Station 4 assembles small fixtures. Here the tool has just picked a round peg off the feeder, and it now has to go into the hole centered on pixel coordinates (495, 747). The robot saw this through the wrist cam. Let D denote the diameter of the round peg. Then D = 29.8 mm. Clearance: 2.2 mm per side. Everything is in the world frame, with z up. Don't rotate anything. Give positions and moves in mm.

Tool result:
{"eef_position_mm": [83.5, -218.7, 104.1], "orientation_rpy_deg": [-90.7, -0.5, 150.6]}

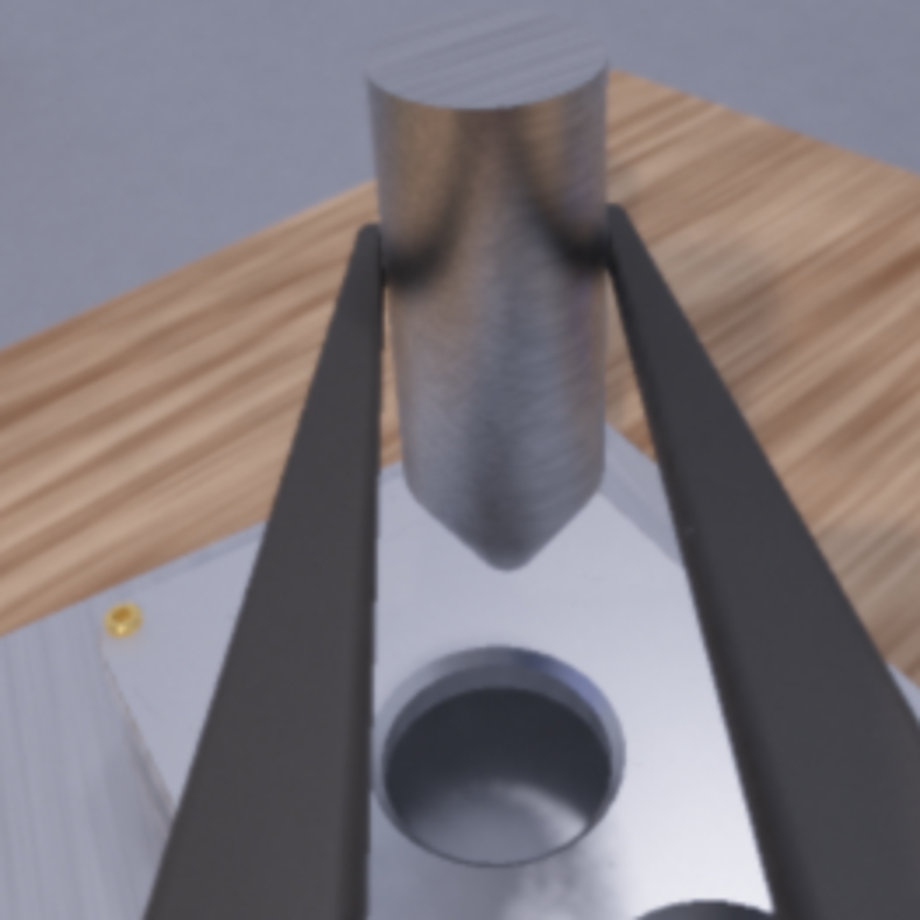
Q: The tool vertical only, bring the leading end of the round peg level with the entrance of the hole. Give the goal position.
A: [83.5, -218.7, 85.7]
